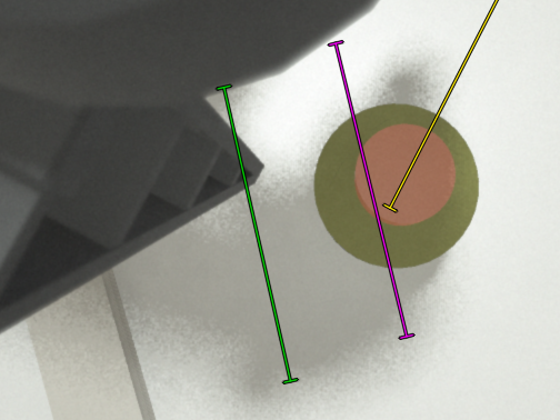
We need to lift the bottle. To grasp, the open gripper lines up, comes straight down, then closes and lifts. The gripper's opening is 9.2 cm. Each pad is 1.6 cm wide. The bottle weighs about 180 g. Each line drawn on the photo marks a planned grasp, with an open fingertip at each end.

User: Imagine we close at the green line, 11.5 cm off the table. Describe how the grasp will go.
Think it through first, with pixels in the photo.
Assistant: Open fingertips: [223, 87] and [290, 381]
Way in: clear.
Between the pads: nothing. They close 2.4 cm to the side of it.
Answer: The fingers miss it, and close on air.
